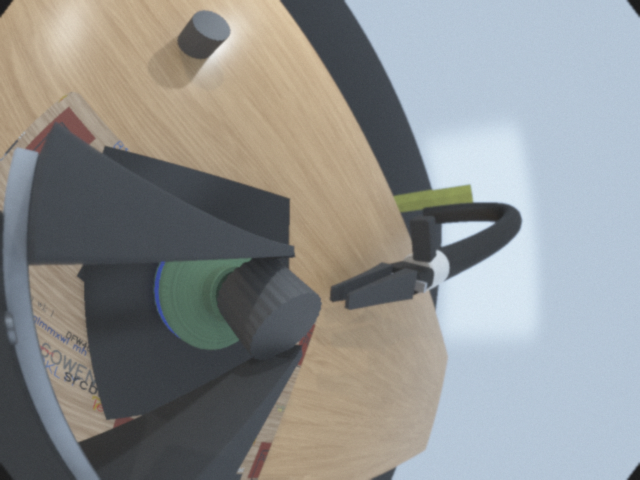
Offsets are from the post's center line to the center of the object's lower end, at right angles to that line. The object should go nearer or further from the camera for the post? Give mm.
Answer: Further, 4 mm.

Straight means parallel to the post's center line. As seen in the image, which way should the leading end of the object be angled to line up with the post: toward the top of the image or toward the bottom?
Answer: bottom

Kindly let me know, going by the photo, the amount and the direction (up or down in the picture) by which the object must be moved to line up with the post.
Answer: Down, 4 mm
